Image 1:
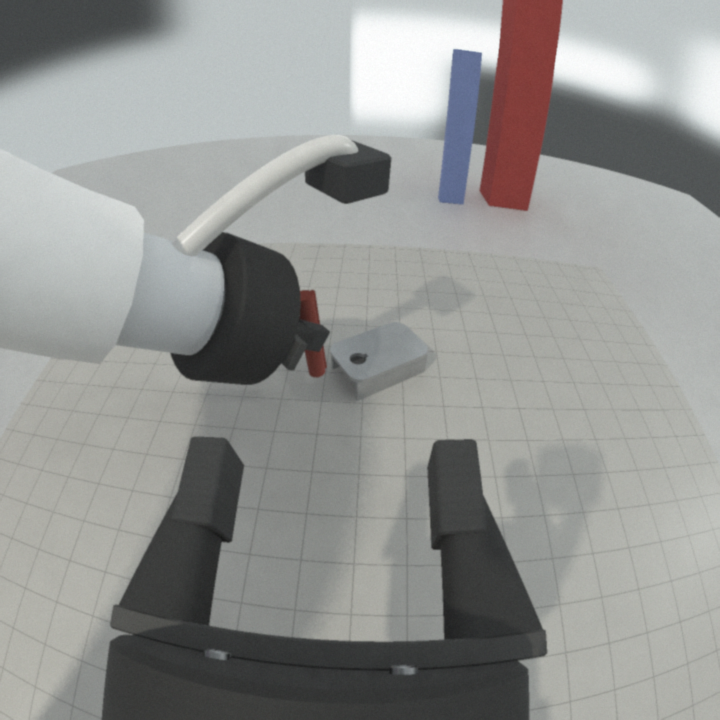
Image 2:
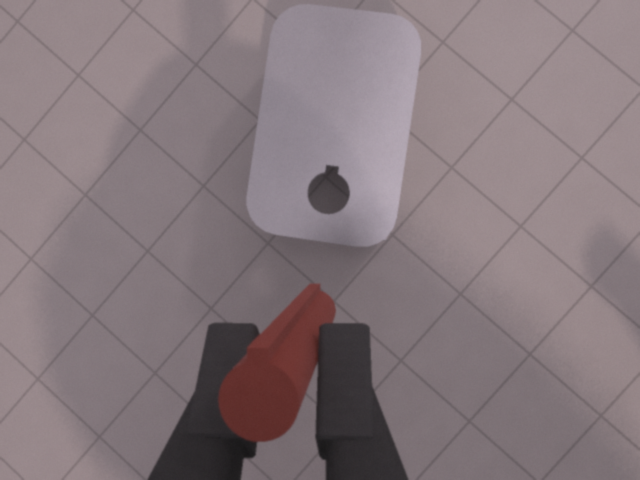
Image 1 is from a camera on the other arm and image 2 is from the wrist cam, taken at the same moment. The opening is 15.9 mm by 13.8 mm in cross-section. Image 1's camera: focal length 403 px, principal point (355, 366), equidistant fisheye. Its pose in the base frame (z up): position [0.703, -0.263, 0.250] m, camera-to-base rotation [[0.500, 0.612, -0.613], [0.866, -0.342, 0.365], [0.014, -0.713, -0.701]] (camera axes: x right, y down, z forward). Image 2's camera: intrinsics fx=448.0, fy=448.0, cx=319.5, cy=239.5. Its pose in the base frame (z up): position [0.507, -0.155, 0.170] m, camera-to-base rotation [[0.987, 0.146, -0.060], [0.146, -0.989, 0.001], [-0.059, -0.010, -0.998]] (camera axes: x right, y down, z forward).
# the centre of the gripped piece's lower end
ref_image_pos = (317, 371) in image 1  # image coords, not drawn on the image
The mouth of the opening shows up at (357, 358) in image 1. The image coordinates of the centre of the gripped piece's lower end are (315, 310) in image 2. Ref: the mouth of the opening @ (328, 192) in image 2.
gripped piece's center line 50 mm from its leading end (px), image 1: (307, 320)
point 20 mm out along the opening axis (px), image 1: (358, 339)
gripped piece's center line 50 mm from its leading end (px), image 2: (284, 360)
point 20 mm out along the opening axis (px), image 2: (325, 184)
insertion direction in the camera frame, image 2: [0.06, 0.01, 1.00]
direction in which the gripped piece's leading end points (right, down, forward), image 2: [0.12, -0.05, 0.99]
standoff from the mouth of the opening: 4.6 mm
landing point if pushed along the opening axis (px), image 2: (316, 308)
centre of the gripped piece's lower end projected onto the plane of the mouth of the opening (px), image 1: (317, 375)

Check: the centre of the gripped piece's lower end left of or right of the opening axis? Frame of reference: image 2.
left

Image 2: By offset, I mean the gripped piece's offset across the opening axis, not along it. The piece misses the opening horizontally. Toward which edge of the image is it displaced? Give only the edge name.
left

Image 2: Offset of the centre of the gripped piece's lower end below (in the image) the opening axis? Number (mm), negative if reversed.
37.3

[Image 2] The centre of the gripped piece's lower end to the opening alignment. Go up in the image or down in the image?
up

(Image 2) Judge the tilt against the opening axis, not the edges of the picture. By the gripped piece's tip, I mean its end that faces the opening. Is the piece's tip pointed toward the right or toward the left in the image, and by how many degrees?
Toward the right, 3°

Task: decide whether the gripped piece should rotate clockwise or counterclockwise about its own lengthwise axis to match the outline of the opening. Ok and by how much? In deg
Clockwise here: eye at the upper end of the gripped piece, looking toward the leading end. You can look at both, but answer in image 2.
clockwise, 9°

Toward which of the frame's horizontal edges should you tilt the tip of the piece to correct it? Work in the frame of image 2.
Toward the bottom edge

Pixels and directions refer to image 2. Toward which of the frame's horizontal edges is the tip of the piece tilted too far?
Toward the top edge
